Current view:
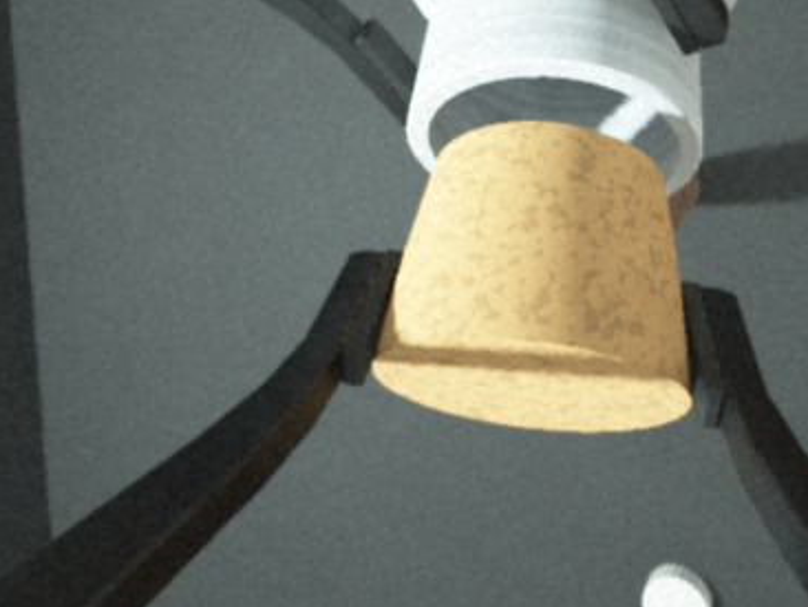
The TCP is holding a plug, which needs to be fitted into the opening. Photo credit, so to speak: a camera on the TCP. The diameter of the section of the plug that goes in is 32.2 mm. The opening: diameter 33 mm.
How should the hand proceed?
It's lined up and straight, so push it straight in.
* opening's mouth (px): (551, 152)
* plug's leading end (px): (548, 185)
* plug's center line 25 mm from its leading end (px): (529, 387)
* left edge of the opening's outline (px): (427, 140)
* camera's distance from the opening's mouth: 10.0 cm
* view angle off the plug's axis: 61°
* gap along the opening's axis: 0.0050 m
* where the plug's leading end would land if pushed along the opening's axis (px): (551, 152)
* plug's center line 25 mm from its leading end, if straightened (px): (529, 387)
